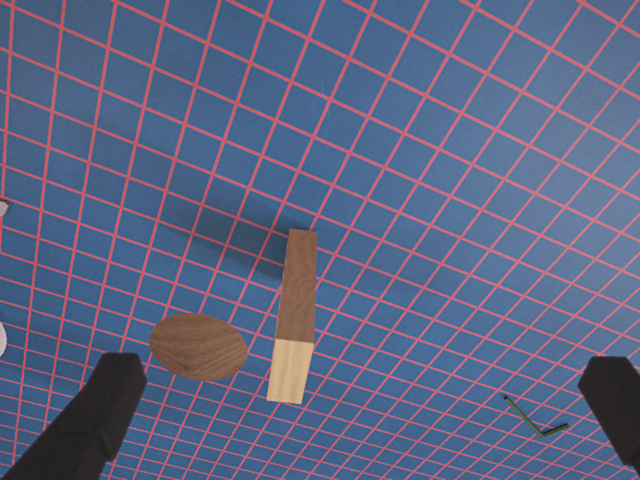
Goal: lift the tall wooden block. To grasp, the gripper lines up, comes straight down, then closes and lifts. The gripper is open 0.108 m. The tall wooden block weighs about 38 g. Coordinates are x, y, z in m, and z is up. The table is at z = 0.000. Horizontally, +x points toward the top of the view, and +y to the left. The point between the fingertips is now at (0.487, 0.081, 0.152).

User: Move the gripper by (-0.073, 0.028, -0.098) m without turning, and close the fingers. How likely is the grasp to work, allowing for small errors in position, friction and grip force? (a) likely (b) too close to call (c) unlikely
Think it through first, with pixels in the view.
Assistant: Open fingertips: (185, 313) and (391, 314)
Their height above the table: 0.053 m
Way in: clear.
The fingers overlap it by 0.038 m from their tips.
Width at the pads: 0.018 m
Once gripped, the pads press on it head-on.
Weight: about 38 g
Center of mass: (294, 306), 0.002 m horizontally from the middle of where it's gripped
The pads can hold that.
Answer: a
